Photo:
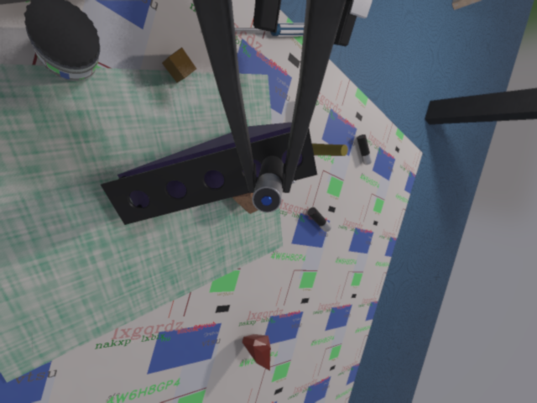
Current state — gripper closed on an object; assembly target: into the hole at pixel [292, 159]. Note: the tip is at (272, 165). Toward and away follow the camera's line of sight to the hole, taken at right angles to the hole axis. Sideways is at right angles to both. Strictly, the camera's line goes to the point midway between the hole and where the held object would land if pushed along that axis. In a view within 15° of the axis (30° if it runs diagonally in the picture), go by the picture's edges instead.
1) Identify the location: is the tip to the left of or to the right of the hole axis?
left
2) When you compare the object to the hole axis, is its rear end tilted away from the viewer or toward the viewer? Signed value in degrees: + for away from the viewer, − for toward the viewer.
0
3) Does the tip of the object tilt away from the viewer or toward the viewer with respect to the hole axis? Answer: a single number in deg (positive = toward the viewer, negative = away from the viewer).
0
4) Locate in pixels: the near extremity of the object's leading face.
(268, 156)
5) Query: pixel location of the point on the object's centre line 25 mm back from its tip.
(270, 176)
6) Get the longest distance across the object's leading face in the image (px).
21
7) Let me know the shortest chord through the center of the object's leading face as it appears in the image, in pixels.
20
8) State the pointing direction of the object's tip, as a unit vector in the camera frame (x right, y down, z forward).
[0.07, -0.46, 0.89]
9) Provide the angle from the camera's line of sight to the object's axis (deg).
19
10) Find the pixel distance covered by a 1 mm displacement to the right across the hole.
1.1
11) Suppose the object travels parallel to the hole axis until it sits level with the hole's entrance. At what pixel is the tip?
(271, 160)
